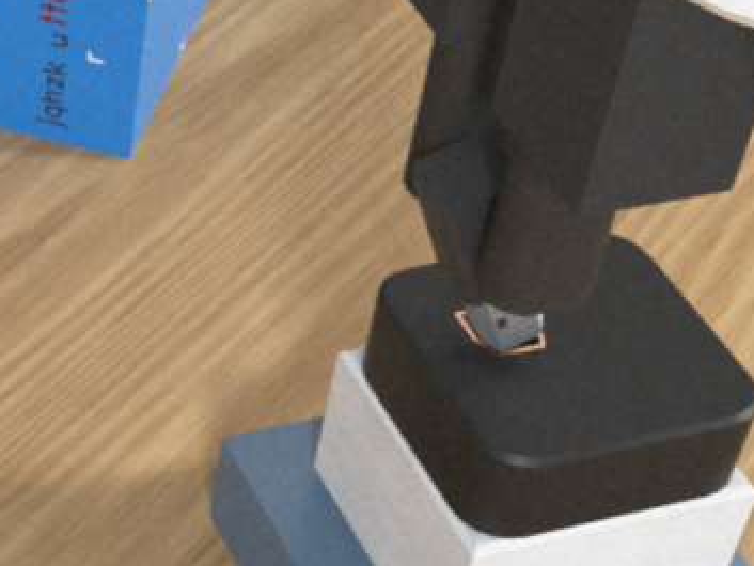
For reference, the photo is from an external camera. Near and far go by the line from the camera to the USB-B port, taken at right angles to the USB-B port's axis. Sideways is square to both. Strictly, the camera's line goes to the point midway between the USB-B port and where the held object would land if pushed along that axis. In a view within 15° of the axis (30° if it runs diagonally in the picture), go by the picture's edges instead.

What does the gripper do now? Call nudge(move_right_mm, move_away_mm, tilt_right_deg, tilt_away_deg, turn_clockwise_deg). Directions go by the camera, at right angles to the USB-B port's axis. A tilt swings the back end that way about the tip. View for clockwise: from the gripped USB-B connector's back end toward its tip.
nudge(-0.4, 2.6, 18, 15, -2)
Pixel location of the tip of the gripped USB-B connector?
(509, 324)
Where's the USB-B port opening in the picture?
(504, 328)
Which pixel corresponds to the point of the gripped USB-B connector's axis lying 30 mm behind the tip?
(465, 173)
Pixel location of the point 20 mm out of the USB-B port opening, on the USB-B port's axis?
(537, 210)
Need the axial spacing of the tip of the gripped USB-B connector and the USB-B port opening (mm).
3.2 mm
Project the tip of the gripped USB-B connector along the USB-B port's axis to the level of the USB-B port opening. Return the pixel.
(504, 342)
